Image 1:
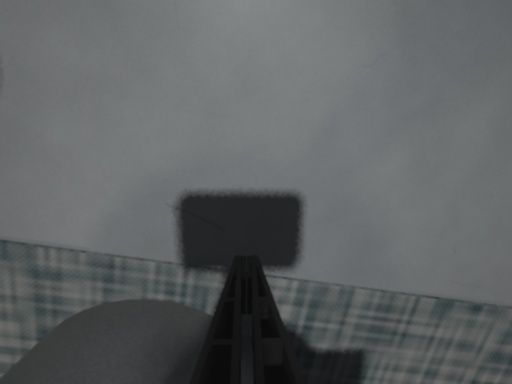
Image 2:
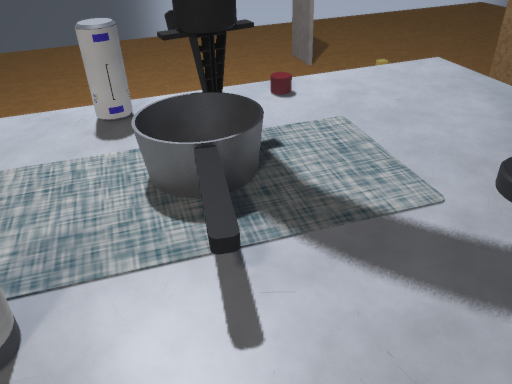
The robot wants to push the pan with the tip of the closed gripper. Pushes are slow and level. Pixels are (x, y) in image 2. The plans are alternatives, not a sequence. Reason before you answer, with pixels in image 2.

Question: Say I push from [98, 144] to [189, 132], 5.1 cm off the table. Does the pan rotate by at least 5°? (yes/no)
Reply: Center of mass: [202, 152]
Looking along the push, its line passes 0.1 cm left of the center of mass.
That leaves almost no lever to turn it.
Answer: no

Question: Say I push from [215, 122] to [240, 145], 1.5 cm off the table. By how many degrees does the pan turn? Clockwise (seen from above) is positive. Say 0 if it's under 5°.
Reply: Center of mass: [202, 152]
Looking along the push, its line passes 5.2 cm left of the center of mass.
Pushing on the left turns it clockwise.
Answer: 27

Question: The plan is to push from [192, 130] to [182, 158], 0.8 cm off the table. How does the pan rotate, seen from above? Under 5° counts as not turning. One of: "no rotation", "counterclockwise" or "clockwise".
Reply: Center of mass: [202, 152]
Looking along the push, its line passes 2.9 cm right of the center of mass.
Pushing on the right turns it counterclockwise.
Answer: counterclockwise

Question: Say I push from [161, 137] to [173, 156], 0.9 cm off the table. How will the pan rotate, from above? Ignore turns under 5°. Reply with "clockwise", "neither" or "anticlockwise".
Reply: Center of mass: [202, 152]
Looking along the push, its line passes 2.6 cm right of the center of mass.
Pushing on the right turns it counterclockwise.
Answer: anticlockwise

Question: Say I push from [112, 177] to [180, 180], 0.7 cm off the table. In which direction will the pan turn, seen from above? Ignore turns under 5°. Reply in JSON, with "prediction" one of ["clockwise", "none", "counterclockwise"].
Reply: Center of mass: [202, 152]
Looking along the push, its line passes 3.2 cm right of the center of mass.
Pushing on the right turns it counterclockwise.
Answer: {"prediction": "counterclockwise"}
